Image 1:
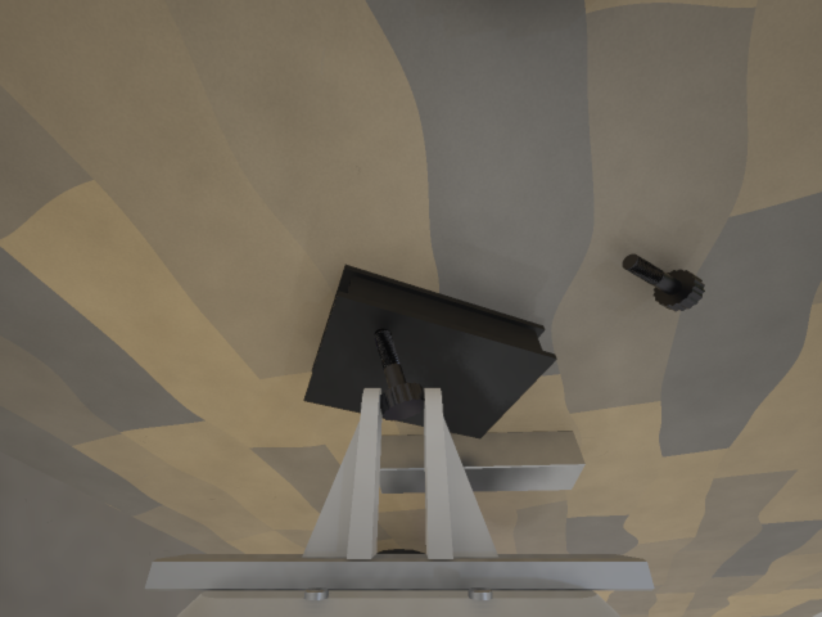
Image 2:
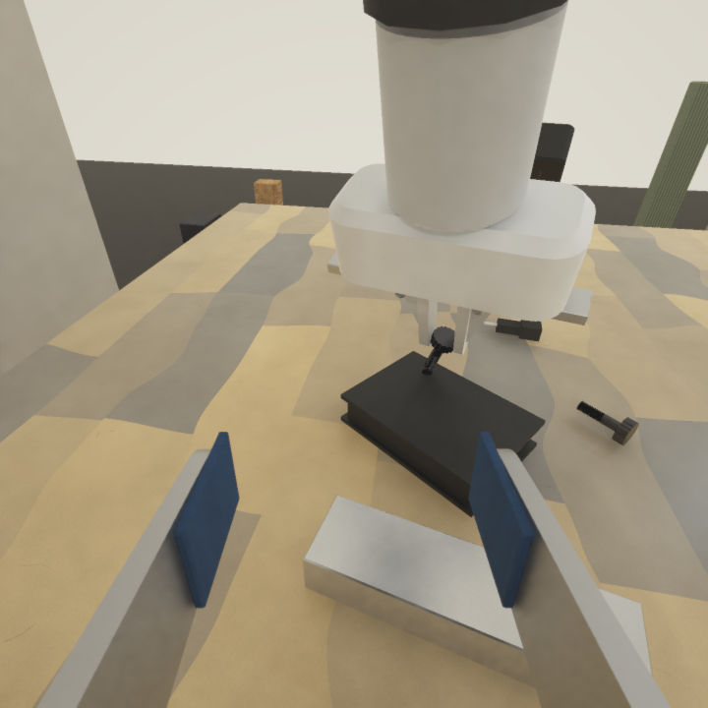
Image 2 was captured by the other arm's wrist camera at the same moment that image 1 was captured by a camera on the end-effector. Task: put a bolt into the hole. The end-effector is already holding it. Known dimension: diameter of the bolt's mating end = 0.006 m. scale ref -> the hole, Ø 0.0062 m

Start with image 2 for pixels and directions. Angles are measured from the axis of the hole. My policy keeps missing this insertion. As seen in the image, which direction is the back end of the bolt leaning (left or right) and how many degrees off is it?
Right, 14 degrees
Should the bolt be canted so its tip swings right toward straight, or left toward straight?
Right
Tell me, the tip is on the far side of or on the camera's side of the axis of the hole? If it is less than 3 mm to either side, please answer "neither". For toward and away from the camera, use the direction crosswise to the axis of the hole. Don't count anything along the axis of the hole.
neither
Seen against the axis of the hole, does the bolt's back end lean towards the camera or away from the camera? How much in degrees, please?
towards, 16°
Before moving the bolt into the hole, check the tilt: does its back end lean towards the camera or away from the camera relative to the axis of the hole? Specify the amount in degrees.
towards, 16°
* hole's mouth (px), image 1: (383, 334)
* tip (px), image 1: (382, 334)
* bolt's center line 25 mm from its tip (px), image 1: (402, 400)
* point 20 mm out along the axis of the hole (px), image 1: (379, 379)
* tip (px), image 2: (428, 366)
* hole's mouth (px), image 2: (427, 372)
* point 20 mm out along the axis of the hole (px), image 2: (431, 343)
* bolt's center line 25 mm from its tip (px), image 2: (444, 340)
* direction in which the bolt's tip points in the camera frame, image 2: [-0.19, 0.59, 0.79]
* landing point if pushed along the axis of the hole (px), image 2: (428, 370)
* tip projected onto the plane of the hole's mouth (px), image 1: (382, 330)
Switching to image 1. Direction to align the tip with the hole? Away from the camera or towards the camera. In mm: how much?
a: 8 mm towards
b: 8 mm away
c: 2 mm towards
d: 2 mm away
d
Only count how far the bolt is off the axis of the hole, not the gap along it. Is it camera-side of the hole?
Yes.
